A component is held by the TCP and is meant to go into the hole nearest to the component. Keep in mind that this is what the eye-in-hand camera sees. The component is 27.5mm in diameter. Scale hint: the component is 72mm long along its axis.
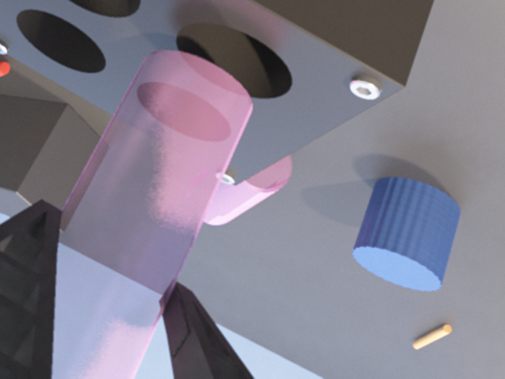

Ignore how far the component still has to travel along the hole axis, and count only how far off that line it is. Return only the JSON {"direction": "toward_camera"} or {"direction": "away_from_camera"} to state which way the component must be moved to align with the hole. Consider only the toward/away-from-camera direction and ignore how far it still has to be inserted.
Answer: {"direction": "toward_camera"}

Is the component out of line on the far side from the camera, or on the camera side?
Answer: On the far side from the camera, 4.0 mm.

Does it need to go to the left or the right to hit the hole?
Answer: right

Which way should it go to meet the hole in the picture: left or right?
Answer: Right

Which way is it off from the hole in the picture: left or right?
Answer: Left
